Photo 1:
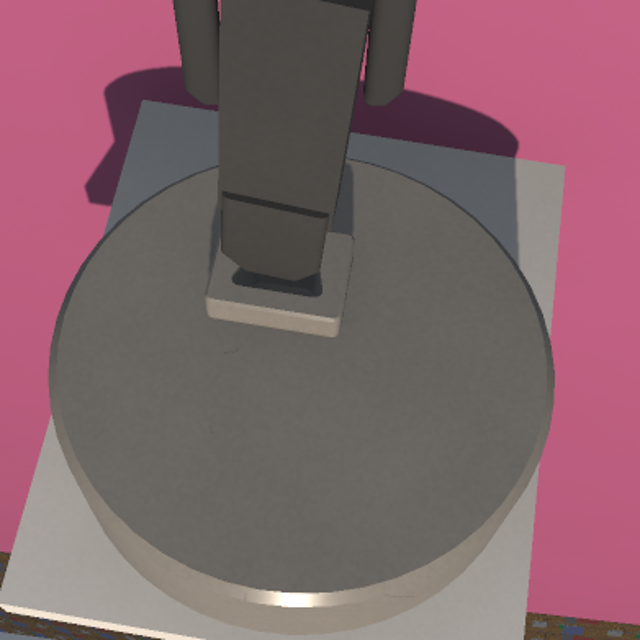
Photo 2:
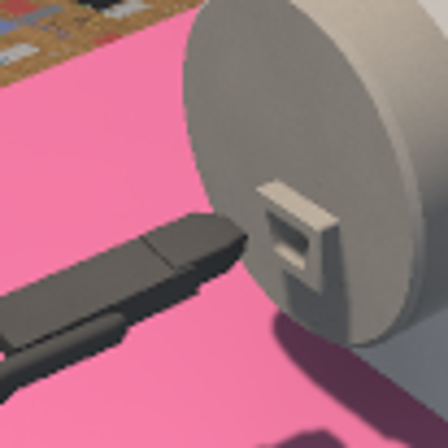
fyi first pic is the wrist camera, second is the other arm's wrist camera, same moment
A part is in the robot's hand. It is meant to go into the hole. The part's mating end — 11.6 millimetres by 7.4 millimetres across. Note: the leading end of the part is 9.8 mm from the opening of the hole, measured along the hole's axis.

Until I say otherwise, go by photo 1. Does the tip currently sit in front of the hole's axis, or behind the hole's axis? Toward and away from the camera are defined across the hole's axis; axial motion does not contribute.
in front
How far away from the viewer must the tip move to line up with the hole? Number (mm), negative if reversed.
5.7
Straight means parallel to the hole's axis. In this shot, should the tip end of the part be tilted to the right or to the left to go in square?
It should be tilted to the right.
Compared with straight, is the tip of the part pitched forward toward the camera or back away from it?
The tip is pitched forward toward the camera.
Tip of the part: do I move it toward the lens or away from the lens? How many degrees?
Away from the lens, 3°
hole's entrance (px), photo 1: (280,266)
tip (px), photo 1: (273,261)
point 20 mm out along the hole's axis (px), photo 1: (282,166)
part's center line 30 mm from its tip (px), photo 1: (292,62)
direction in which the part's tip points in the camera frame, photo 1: [-0.09, 0.41, 0.91]
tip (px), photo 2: (236,233)
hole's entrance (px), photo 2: (287,241)
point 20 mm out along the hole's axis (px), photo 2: (185,287)
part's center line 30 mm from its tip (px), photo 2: (61,313)
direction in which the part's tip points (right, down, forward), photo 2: [0.73, -0.37, 0.57]
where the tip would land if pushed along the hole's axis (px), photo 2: (286,212)
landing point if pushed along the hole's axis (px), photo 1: (273,303)
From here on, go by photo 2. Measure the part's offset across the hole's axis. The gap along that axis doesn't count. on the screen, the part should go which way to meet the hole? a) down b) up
a
